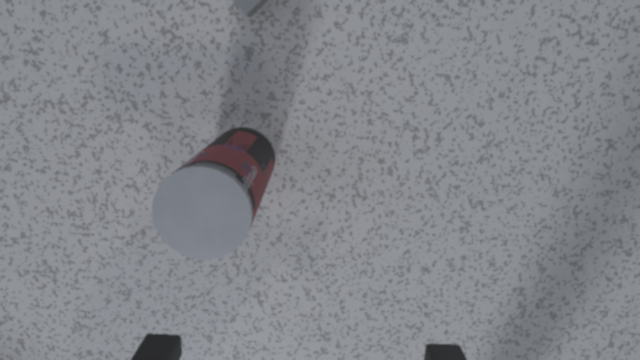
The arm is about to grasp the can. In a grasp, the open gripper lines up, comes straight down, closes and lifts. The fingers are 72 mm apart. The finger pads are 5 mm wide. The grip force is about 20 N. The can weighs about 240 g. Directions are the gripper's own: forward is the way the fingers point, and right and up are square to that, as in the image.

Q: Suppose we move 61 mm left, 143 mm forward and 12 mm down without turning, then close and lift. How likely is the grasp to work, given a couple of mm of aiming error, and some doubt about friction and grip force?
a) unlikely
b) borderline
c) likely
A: c

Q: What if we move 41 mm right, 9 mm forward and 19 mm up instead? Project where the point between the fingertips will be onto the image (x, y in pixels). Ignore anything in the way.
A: (441, 282)

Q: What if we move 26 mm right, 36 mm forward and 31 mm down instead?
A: (368, 356)
